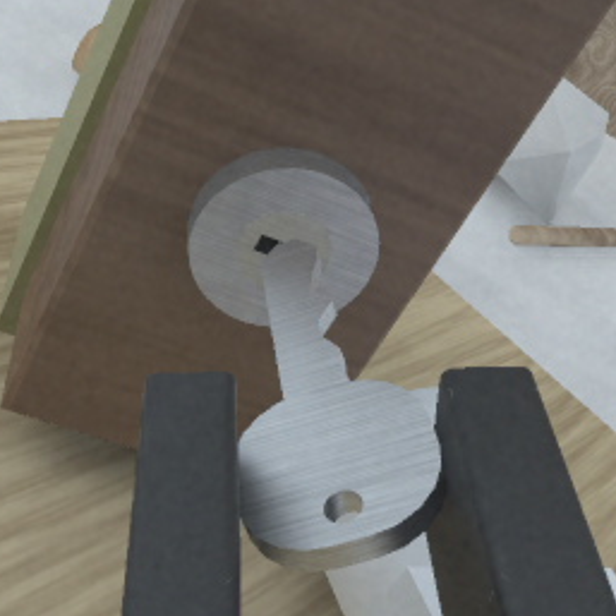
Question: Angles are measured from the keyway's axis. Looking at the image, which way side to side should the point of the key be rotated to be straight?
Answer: Right

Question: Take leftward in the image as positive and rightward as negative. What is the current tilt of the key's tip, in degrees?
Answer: 2°

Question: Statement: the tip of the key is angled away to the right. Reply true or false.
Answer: false

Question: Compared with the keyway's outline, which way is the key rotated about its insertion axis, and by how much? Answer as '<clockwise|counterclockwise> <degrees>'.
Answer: counterclockwise 43

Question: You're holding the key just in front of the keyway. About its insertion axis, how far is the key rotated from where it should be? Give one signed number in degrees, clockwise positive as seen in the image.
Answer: -43°

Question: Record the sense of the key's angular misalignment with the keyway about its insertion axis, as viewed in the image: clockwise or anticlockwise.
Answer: anticlockwise

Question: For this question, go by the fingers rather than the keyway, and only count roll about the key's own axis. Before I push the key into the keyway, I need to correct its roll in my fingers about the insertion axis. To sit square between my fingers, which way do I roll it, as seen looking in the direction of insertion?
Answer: Clockwise

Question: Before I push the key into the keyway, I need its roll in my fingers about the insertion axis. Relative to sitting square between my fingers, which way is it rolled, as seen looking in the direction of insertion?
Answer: Counterclockwise

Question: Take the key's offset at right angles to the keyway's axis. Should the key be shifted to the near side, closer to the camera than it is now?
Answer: No
